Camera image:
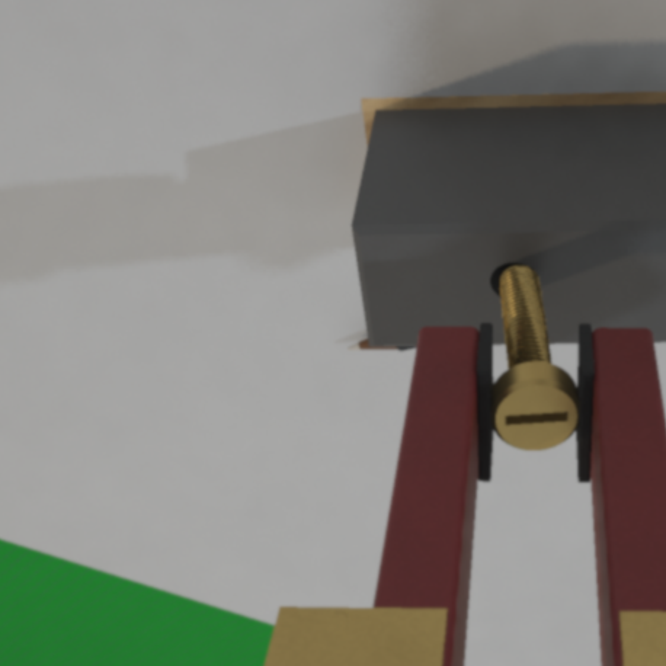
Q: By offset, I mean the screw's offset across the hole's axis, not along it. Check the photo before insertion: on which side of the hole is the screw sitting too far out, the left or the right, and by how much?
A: The right, 1.1 mm
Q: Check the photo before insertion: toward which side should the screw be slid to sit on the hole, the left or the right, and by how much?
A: The left, 1.1 mm
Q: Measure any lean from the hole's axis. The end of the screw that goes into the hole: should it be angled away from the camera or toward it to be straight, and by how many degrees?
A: Toward the camera, 6°
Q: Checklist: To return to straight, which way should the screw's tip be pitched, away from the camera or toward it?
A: The tip should be pitched 6° toward the camera.
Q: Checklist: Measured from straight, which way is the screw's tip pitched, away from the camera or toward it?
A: The tip is pitched 6° away from the camera.
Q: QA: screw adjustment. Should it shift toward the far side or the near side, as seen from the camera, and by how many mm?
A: Far side, 1.3 mm
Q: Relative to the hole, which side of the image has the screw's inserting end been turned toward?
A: Left
